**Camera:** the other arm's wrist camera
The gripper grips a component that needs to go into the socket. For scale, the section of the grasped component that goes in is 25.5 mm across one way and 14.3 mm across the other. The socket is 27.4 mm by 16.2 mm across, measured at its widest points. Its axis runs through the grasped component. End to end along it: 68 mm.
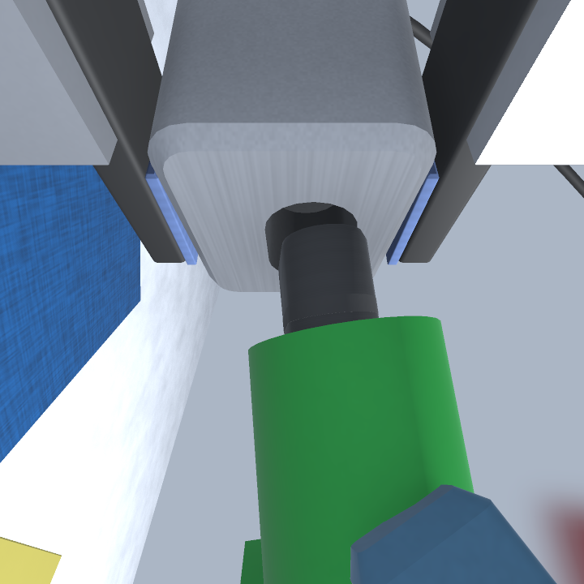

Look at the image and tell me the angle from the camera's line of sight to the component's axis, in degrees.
71
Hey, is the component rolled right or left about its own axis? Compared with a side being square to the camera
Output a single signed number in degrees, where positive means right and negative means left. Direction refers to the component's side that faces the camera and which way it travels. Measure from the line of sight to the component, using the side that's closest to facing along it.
11
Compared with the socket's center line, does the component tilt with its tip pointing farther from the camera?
No
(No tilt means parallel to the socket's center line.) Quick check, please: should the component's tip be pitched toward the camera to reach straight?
No
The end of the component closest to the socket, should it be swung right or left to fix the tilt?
It should be swung right.
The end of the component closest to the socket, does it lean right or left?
It leans left.
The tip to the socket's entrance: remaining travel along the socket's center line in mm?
2 mm
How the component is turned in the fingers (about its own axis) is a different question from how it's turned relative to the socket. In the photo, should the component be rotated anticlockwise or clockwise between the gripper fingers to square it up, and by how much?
It should be rotated 2° clockwise between the fingers.
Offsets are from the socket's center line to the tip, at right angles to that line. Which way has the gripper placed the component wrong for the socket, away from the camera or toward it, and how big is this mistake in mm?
Toward the camera, 2 mm.
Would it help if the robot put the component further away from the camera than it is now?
Yes
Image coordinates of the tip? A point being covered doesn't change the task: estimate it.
[317, 251]
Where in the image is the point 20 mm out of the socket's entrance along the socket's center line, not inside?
[311, 349]
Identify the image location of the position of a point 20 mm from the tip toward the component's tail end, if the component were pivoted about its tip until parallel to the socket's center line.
[321, 360]
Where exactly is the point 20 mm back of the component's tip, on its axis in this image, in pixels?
[330, 362]
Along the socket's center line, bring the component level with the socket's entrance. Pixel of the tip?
[317, 241]
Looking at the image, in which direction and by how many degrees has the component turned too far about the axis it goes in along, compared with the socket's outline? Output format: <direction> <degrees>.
clockwise 4
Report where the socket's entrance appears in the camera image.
[309, 246]
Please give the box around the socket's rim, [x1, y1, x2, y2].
[265, 202, 357, 275]
